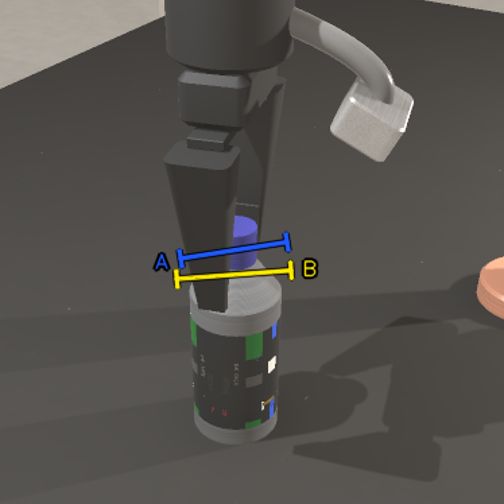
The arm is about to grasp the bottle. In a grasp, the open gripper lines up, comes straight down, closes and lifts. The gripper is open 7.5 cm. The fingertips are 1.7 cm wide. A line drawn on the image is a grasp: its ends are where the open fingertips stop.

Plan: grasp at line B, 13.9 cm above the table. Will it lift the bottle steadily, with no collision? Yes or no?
No
